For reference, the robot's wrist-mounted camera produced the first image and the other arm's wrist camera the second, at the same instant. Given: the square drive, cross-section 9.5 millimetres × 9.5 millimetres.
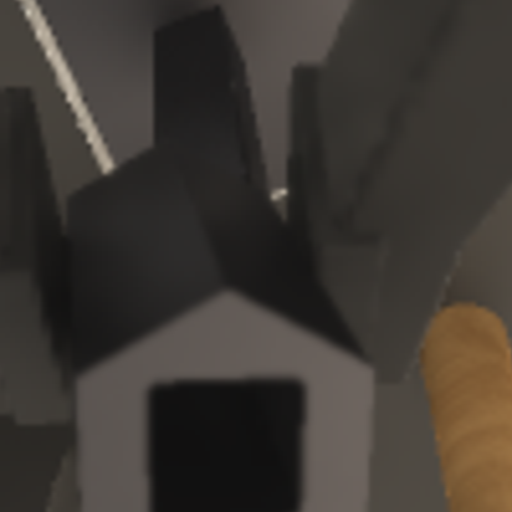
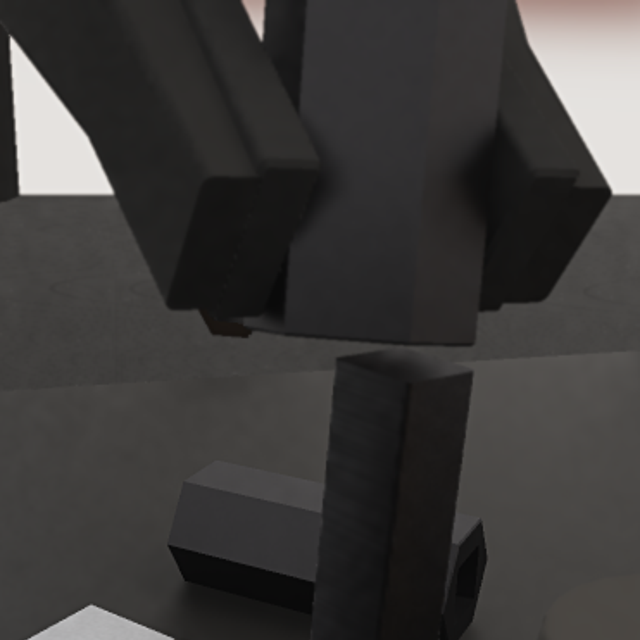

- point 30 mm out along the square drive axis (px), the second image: (443, 19)
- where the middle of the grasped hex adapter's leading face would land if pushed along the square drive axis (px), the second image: (354, 365)

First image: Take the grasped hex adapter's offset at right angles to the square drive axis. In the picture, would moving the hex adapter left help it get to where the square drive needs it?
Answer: No
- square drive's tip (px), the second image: (404, 364)
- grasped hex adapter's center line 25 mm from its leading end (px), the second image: (380, 50)
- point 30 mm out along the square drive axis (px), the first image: (239, 404)

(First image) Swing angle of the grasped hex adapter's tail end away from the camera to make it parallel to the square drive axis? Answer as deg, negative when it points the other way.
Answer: 10

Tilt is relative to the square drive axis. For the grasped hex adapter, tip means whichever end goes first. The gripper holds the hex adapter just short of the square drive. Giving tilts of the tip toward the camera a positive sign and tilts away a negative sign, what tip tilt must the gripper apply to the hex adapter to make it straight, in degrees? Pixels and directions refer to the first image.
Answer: +10°

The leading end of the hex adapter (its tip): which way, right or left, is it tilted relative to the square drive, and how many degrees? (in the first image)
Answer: Left, 4°

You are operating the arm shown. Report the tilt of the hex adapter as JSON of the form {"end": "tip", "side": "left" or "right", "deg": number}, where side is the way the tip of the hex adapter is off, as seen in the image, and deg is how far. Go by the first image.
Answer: {"end": "tip", "side": "left", "deg": 4}
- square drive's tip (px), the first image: (220, 235)
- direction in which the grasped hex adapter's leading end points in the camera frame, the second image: [-0.07, 0.99, 0.15]
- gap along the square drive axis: 2.6 mm
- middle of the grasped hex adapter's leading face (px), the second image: (357, 337)
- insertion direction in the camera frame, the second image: [-0.08, 0.94, 0.33]
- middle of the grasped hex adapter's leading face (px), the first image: (166, 248)
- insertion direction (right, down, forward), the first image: [-0.07, -0.65, 0.76]
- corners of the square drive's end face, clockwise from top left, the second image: (332, 357), (401, 346), (477, 370), (408, 383)

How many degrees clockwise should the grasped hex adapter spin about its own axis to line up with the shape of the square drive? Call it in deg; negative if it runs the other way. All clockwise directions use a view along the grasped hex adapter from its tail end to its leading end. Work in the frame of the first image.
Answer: -23
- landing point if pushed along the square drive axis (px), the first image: (165, 236)

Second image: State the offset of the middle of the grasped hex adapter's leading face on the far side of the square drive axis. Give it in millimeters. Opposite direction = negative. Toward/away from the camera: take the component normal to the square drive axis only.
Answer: -2.3
